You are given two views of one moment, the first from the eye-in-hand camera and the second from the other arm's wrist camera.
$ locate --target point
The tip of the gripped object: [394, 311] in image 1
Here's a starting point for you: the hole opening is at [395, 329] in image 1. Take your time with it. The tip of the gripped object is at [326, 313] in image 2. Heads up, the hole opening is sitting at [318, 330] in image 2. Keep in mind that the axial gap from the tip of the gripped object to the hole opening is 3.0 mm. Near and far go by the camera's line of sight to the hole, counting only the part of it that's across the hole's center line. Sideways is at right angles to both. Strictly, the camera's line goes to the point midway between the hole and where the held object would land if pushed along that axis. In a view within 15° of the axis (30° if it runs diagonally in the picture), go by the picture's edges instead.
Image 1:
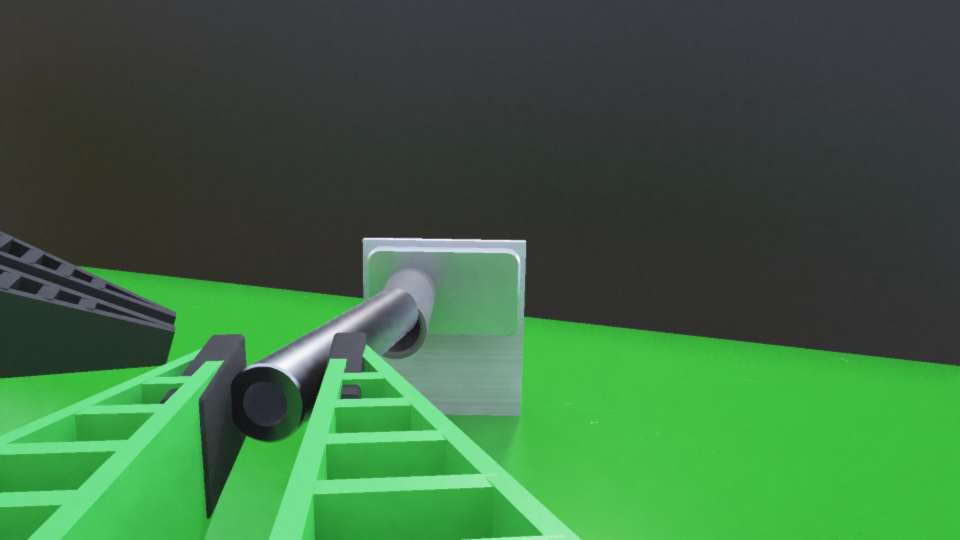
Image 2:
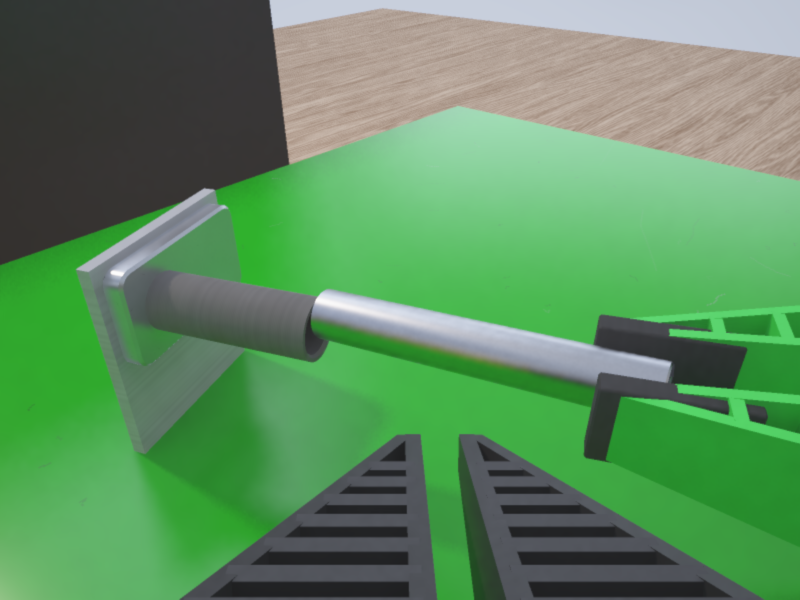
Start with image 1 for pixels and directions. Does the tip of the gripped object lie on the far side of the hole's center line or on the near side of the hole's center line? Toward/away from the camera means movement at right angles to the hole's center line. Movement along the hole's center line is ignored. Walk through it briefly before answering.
Image 1: tip at [394, 311], hole at [395, 329]
Image 2: tip at [326, 313], hole at [318, 330]
Let g be the gap along the axis, d the offset away from image 1's camera, and s the offset to the right in image 1
s ≈ -2.3 mm
In image 1 it looks -4.8 mm out along the axis: 0.28 g + 0.96 d + 0.02 s = -4.8
In image 2 it looks 1.2 mm out along the axis: 0.91 g + 0.11 d + 0.4 s = 1.2
Solving: g = 3.0 mm, d = -5.8 mm
Answer: Near side
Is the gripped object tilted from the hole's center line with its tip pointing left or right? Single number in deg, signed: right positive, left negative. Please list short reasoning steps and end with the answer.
Tip at [394, 311]
50 mm back along its center line: [343, 348]
If it were straight, that would be at [372, 360]
The difference has a component of 31.5 px left
At about 4.19 px/mm, that's 31.5 / 4.19 = 7.5 mm
Its tail end leans asin(7.5 / 50) = 9° that way, so its tip points right
Answer: 9
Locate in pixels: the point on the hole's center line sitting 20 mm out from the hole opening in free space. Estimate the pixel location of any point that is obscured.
[388, 346]
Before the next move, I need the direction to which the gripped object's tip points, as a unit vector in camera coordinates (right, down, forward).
[0.13, -0.13, 0.98]
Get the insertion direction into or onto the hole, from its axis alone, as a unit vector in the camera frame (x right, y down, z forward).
[-0.01, -0.18, 0.98]
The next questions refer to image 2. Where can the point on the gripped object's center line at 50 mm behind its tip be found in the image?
[485, 351]
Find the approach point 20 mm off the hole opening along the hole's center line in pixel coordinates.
[380, 342]
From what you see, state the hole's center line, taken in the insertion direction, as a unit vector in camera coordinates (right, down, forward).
[-0.94, -0.16, 0.32]
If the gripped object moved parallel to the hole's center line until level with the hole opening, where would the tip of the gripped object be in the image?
[316, 312]
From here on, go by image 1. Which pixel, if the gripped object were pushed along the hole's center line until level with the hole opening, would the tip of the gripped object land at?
[395, 309]
